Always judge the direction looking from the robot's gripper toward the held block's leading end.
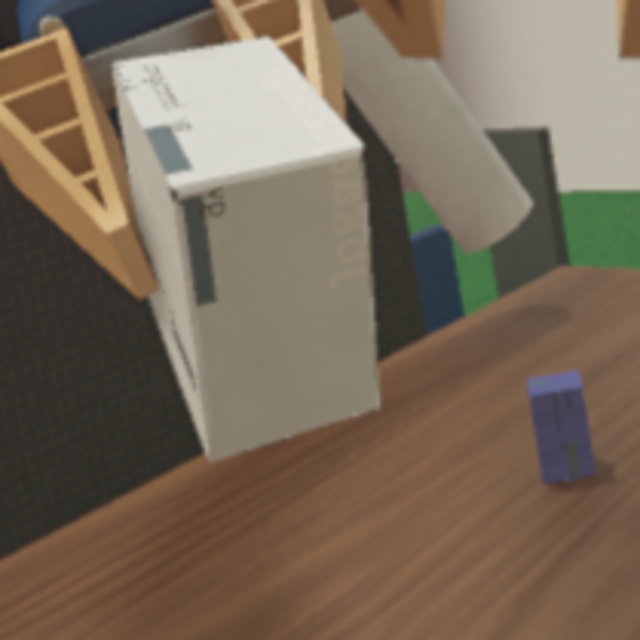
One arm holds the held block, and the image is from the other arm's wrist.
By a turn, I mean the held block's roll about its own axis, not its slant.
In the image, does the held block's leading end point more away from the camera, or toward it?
Toward
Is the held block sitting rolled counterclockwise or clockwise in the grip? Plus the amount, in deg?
Counterclockwise, 14 degrees
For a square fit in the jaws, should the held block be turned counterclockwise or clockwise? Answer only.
Clockwise
